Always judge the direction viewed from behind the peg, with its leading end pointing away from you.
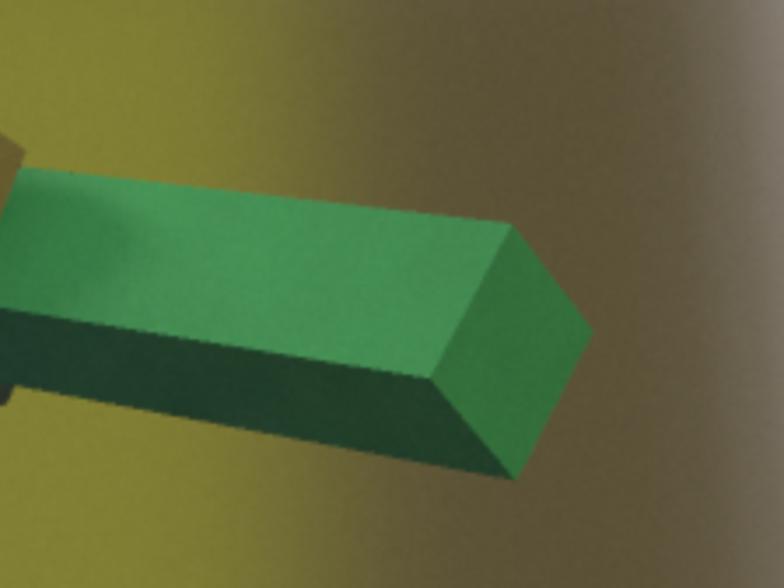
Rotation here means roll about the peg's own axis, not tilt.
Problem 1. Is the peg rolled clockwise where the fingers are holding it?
No
